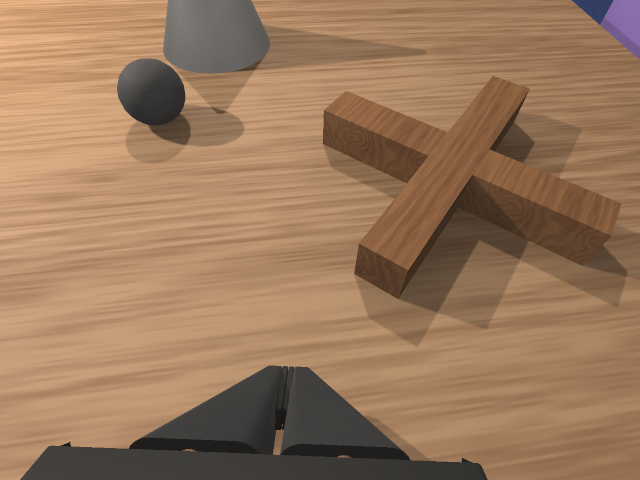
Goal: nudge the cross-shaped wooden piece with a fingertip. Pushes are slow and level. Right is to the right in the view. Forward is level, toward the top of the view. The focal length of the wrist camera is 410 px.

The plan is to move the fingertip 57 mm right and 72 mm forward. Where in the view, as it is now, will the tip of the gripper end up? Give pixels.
(415, 226)

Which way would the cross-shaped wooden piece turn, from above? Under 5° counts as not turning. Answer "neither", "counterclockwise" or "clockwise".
neither

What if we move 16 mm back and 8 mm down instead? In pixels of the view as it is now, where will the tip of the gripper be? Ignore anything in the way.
(287, 426)

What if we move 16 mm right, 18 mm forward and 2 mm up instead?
(329, 329)
